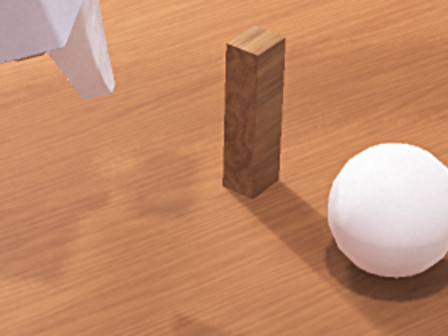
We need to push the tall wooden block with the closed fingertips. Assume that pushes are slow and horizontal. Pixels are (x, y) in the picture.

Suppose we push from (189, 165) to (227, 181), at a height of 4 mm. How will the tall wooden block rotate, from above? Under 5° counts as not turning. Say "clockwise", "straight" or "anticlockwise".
anticlockwise
